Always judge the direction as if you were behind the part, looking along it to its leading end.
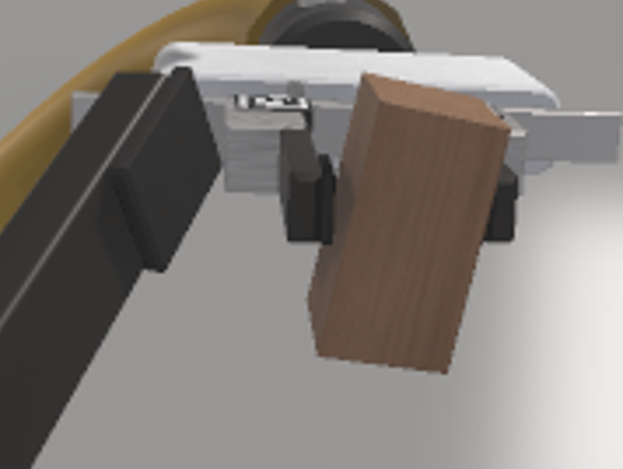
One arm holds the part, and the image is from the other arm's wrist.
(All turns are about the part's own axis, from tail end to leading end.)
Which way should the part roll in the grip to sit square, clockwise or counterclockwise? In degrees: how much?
clockwise, 11°
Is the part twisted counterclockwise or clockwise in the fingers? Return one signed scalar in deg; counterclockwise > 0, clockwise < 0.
11
